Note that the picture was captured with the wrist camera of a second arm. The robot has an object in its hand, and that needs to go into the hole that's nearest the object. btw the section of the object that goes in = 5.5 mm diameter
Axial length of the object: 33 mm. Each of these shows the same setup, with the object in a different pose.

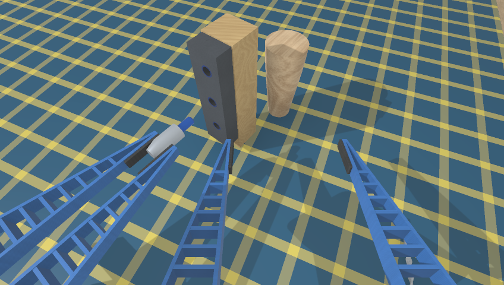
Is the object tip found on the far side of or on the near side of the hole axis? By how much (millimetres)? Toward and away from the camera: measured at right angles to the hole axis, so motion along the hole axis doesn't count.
0.0 mm
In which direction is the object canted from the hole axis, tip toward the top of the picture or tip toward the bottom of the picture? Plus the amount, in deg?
0°
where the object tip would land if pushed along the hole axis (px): [212, 102]

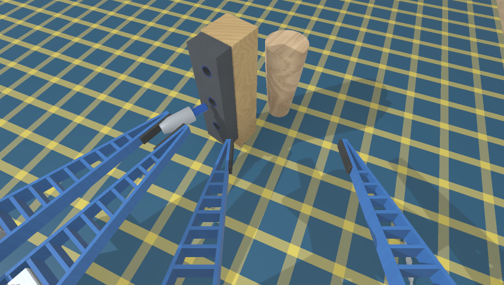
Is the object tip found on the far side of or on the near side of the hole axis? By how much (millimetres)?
far side, 3.8 mm
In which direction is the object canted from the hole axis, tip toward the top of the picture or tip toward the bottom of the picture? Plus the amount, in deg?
down, 12°
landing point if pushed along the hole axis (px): [209, 103]

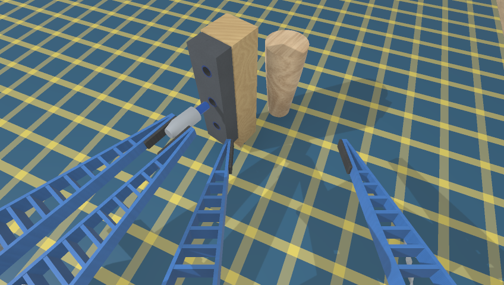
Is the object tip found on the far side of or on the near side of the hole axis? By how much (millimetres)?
near side, 1.1 mm
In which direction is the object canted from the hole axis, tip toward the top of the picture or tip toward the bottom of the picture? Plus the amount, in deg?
down, 2°
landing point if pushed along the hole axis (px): [212, 100]

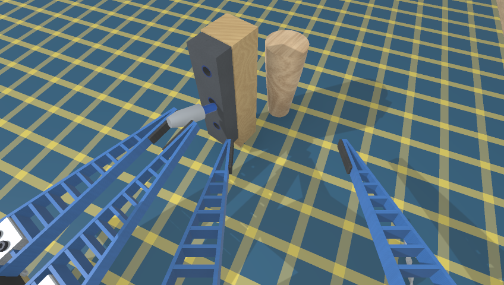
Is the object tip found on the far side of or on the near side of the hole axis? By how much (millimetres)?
near side, 1.1 mm
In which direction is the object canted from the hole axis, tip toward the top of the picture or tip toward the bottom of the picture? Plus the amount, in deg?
down, 18°
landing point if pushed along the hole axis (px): [216, 105]

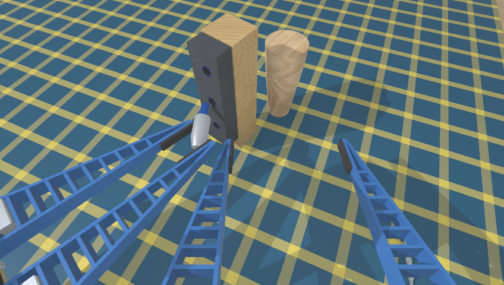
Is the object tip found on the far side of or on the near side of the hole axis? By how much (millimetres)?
far side, 3.1 mm
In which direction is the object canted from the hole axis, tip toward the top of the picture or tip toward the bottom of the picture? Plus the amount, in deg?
up, 31°
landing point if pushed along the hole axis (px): [208, 101]

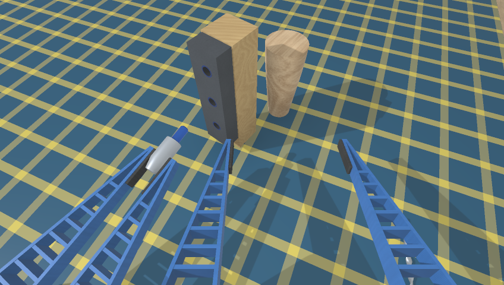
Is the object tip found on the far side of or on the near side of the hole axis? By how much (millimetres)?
near side, 0.5 mm
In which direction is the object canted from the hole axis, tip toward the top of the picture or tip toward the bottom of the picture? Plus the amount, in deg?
up, 10°
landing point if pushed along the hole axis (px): [213, 103]

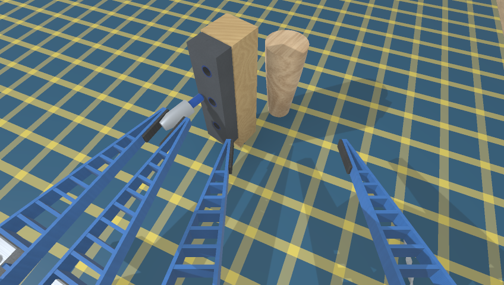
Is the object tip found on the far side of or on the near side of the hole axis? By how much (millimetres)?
far side, 5.0 mm
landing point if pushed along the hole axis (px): [202, 95]

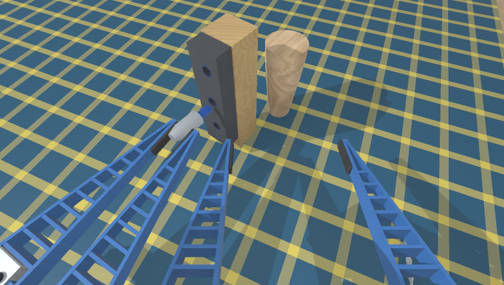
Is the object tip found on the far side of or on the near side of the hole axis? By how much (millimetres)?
far side, 2.2 mm
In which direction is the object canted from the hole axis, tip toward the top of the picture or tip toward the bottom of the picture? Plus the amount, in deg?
down, 1°
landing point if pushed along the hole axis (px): [212, 104]
